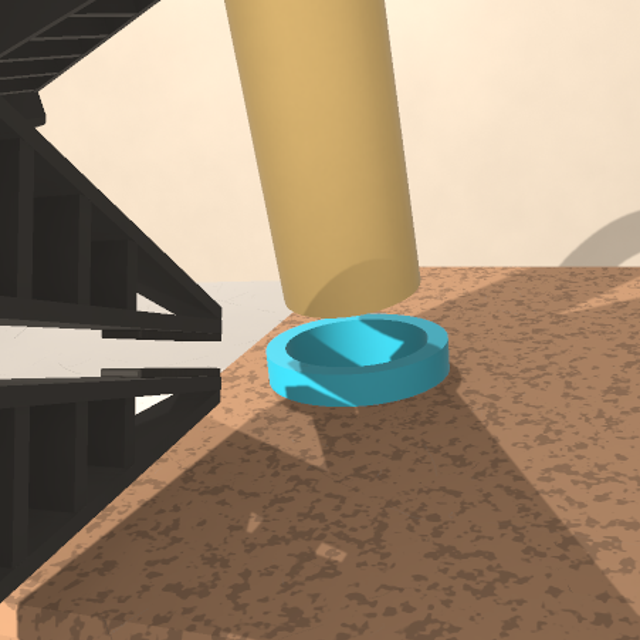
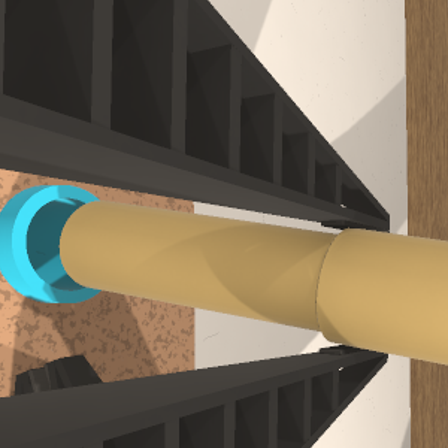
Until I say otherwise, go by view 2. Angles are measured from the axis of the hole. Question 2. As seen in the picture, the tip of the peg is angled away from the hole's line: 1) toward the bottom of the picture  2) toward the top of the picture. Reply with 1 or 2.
2

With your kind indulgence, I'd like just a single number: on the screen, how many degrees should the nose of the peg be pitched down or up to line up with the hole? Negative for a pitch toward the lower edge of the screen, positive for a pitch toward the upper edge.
-7°

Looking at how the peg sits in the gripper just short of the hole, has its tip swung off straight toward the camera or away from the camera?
Its tip has swung 2° away from the camera.
